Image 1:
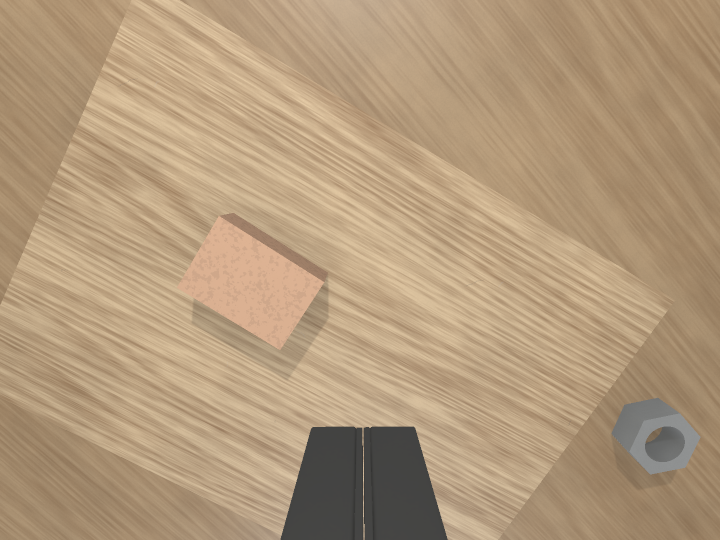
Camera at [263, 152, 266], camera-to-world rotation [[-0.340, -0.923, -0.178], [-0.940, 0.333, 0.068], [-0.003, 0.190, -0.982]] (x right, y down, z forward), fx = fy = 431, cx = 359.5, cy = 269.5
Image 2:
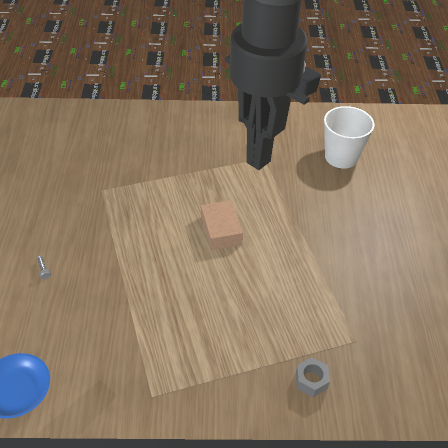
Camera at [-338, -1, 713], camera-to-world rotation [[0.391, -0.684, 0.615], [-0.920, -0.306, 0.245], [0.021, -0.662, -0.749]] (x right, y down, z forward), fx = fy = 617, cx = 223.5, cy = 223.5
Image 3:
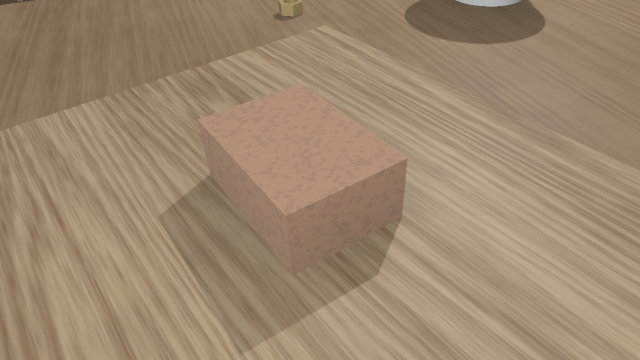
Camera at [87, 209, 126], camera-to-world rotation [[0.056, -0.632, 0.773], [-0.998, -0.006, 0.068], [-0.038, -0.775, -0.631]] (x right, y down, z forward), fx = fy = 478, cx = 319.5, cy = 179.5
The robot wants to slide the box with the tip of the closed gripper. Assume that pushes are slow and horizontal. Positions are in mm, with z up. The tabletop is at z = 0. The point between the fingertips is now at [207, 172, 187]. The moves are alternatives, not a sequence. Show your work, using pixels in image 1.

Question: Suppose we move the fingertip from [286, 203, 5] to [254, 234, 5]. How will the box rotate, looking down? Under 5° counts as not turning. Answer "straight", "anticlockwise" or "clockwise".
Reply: Center of mass: [256, 279]
Path: [267, 179] to [239, 246]
Looking along the push, its line passes 19 mm right of the center of mass.
Pushing on the right turns it counterclockwise.
Answer: anticlockwise

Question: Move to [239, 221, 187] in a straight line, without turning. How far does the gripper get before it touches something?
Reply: Path of the gripper's tip: [363, 478] to [79, 418]
Height above the table: 187 mm to 187 mm
Nothing is in the way.
Answer: All the way

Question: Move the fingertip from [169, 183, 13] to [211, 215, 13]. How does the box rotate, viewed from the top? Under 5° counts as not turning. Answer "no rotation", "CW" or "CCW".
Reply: Center of mass: [256, 279]
Path: [366, 349] to [292, 303]
Looking along the push, its line passes 1 mm left of the center of mass.
That leaves almost no lever to turn it.
Answer: no rotation

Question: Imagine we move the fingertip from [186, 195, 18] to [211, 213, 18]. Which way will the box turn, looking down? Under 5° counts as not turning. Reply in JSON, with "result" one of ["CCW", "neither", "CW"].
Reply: Center of mass: [256, 279]
Path: [337, 333] to [293, 305]
The line of the push goes through the center of mass.
That leaves almost no lever to turn it.
Answer: {"result": "neither"}
